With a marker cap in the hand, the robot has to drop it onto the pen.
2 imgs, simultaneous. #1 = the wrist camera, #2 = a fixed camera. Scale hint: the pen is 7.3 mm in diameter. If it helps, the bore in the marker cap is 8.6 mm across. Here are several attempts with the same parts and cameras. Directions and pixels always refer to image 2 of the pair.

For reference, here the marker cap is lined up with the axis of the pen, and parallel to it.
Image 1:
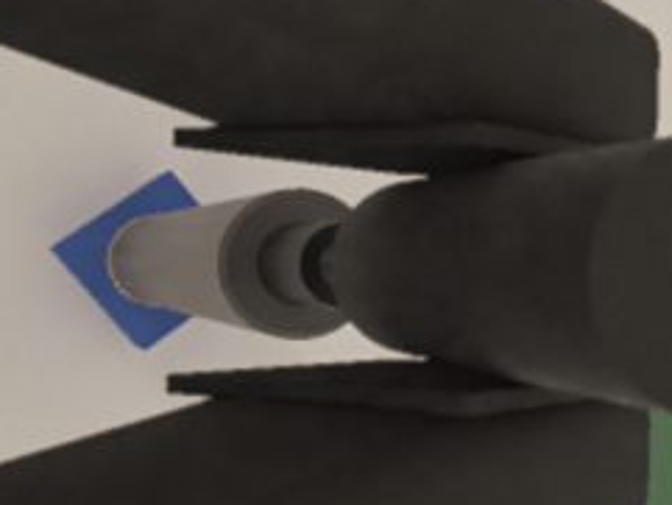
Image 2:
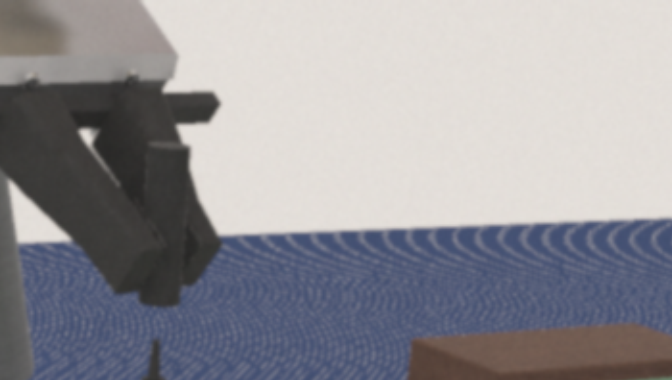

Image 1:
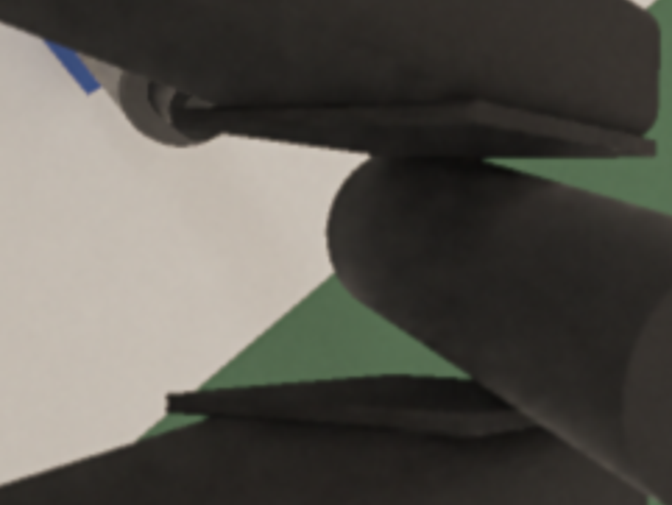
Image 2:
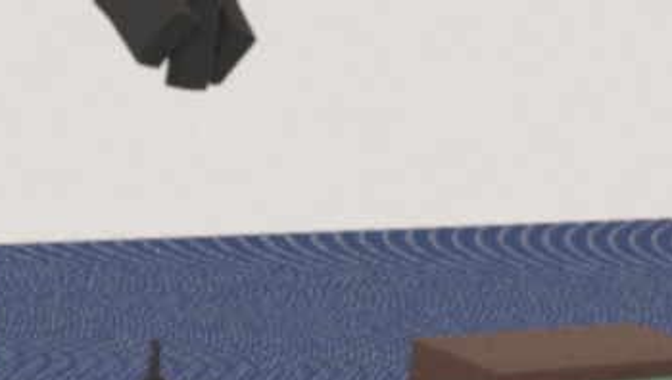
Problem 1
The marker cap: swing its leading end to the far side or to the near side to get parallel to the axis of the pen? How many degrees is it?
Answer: Far side, 1°

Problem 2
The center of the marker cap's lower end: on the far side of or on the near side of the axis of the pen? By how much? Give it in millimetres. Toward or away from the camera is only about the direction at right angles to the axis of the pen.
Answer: Far side, 1 mm

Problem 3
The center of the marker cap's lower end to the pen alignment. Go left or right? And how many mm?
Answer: Left, 3 mm

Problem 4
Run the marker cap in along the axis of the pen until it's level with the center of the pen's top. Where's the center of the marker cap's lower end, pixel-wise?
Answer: (168, 339)

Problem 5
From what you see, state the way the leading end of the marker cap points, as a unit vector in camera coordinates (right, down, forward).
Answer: [-0.14, 0.95, 0.27]

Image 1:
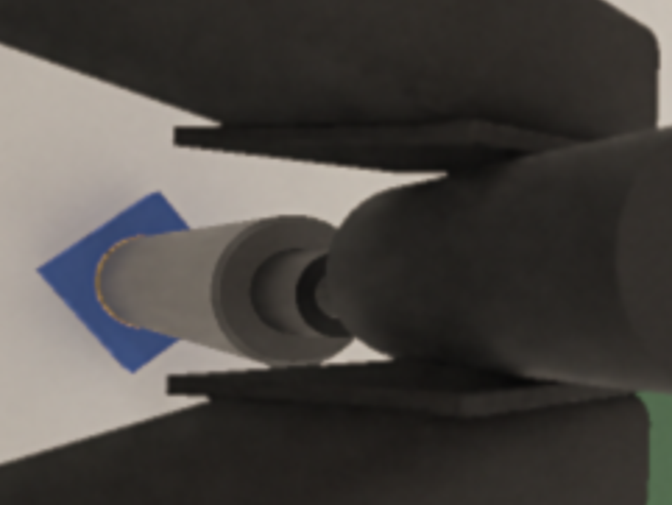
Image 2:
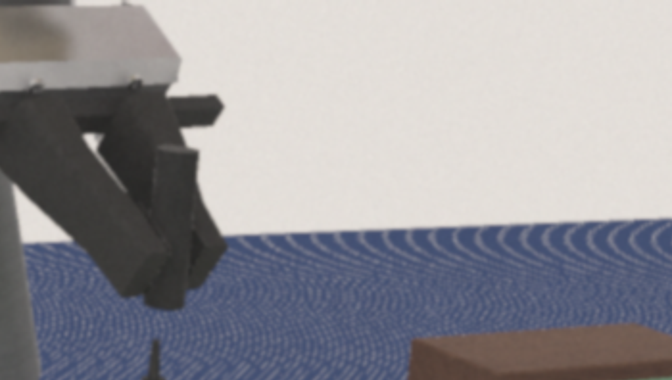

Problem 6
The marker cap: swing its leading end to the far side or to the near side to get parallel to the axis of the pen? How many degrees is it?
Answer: 0°

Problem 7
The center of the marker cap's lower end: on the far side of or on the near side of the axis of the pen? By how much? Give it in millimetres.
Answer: Far side, 1 mm

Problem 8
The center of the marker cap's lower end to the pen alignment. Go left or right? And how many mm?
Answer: Left, 1 mm

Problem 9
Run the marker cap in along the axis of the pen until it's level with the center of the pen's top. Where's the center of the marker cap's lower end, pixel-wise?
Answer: (161, 338)

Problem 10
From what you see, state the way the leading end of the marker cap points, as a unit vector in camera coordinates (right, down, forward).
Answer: [-0.09, 0.95, 0.29]

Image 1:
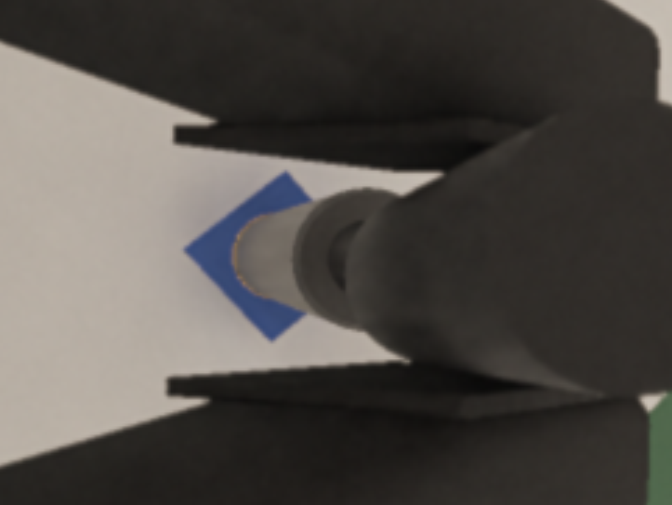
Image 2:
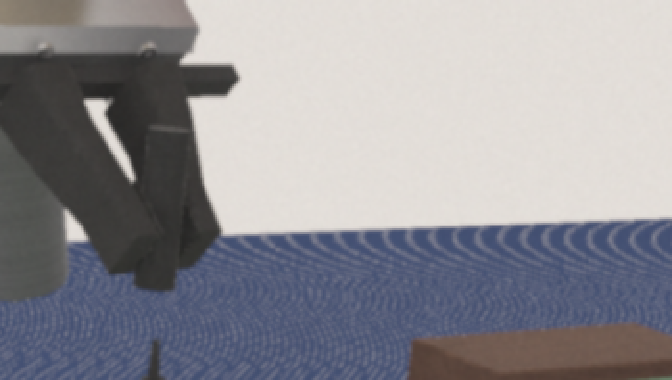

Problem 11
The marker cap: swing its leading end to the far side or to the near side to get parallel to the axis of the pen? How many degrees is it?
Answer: Far side, 2°

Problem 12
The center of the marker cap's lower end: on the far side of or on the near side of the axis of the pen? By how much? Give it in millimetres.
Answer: 0 mm

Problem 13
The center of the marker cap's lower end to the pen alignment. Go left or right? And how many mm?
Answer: Right, 2 mm

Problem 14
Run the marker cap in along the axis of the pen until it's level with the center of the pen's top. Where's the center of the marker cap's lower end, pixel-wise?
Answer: (150, 338)

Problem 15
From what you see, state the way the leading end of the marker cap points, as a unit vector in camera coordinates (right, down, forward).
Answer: [-0.10, 0.96, 0.26]
